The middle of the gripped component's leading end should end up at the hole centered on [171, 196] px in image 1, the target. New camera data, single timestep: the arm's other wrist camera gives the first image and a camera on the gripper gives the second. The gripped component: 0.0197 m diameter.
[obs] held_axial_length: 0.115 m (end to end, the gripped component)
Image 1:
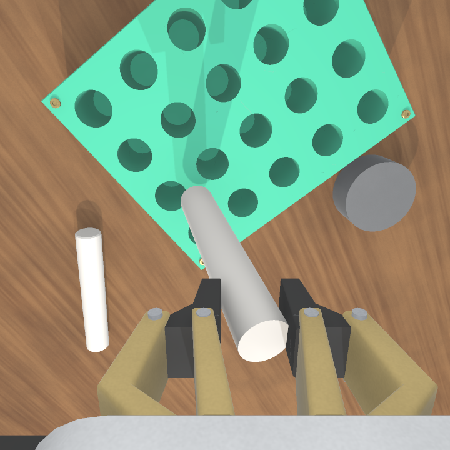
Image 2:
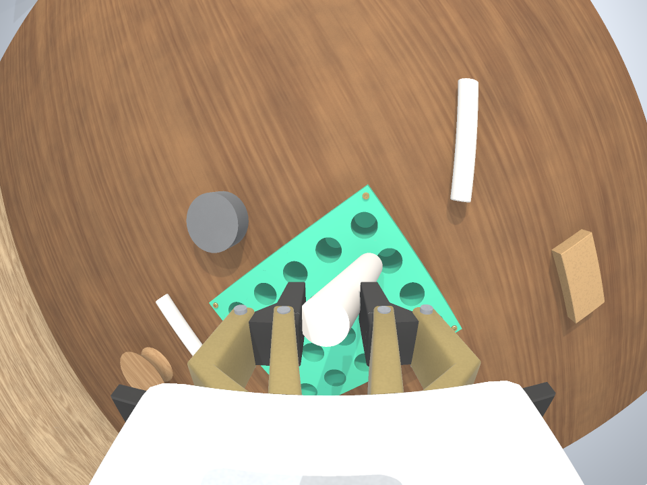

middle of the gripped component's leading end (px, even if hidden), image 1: (196, 199)
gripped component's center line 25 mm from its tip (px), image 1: (205, 219)
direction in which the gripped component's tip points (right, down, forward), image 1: [-0.27, -0.48, 0.83]
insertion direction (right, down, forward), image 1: [-0.13, -0.41, 0.90]
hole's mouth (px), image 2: (389, 261)
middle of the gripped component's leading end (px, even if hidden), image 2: (369, 266)
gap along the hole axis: 11.6 mm
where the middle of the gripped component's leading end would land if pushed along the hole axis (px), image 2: (369, 261)
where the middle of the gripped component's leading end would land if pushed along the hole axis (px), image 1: (195, 193)

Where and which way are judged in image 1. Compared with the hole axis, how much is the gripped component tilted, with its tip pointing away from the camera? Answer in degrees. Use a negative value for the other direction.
-6

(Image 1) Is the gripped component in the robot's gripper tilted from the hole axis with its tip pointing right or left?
left

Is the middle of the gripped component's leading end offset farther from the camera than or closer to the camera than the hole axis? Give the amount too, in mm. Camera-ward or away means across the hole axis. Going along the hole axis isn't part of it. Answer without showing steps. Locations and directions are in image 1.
0.6 mm closer
